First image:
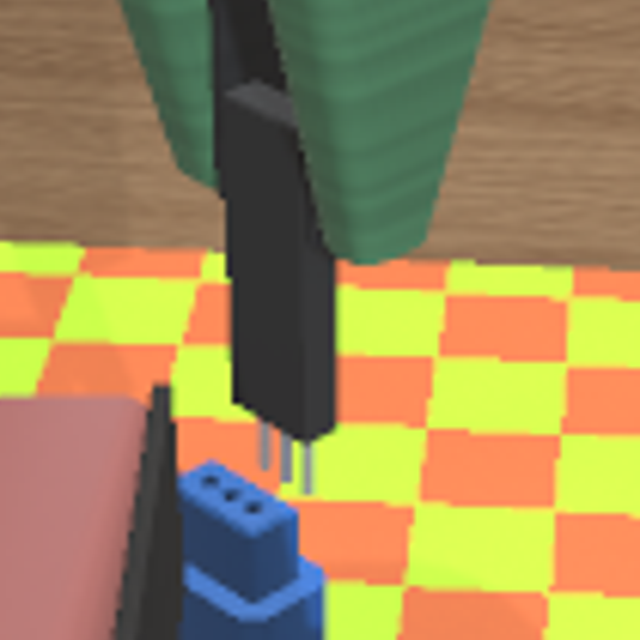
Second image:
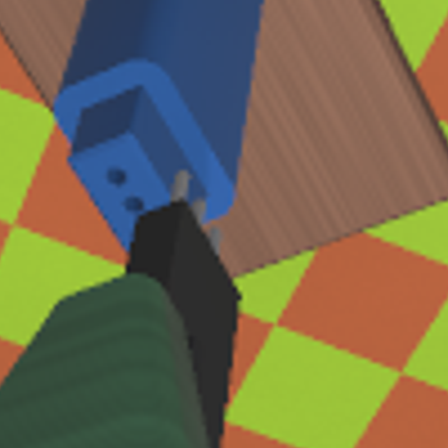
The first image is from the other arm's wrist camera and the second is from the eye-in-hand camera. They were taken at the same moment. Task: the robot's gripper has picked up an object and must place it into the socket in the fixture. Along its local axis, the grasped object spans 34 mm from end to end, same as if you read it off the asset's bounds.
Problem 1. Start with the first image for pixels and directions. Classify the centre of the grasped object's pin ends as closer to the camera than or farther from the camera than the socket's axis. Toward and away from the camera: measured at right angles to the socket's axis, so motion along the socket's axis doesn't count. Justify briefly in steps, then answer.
The first image: tip at (286, 479), socket at (231, 494)
The second image: tip at (198, 205), socket at (133, 205)
Let g be the gap along the axis, d the offset away from the first image's camera, and s the offset to the right in the first image
s ≈ 4.4 mm
In the first image it looks 1.0 mm out along the axis: 0.82 g + 0.57 d - 0.01 s = 1.0
In the second image it looks -1.1 mm out along the axis: 0.57 g - 0.82 d + 0.03 s = -1.1
Solving: g = 0.2 mm, d = 1.6 mm
Answer: farther

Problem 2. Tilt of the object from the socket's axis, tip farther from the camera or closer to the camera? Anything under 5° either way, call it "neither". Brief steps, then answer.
If it were straight, the object would be seen about 56° from end-on
It's seen about 56° from end-on
Its rear end leans 56 - 56 = 0°
Answer: neither

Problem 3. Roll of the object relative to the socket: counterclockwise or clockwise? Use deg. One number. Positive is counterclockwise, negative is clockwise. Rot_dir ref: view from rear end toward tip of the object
-1
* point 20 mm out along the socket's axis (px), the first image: (223, 276)
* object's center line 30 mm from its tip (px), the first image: (278, 146)
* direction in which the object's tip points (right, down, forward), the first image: [-0.01, 0.83, 0.56]
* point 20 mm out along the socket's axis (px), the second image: (92, 386)
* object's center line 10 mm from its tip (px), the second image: (184, 289)
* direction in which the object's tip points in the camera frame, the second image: [0.11, -0.64, 0.76]
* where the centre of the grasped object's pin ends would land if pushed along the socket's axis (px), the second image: (198, 203)
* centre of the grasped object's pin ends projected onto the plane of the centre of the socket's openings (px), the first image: (286, 481)
